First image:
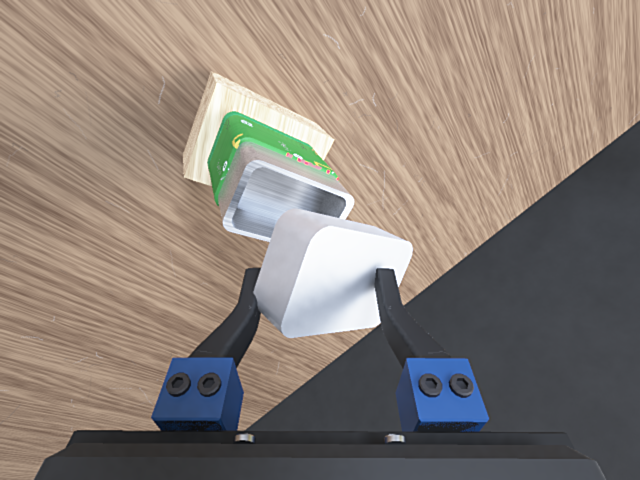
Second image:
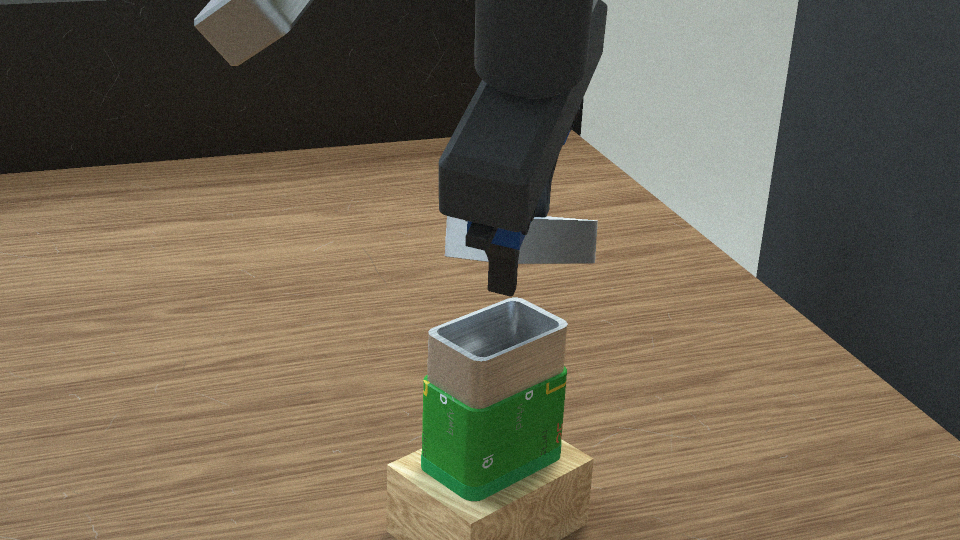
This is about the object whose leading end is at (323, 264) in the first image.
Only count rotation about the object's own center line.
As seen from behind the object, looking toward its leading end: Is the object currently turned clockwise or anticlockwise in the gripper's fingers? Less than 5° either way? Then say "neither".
clockwise
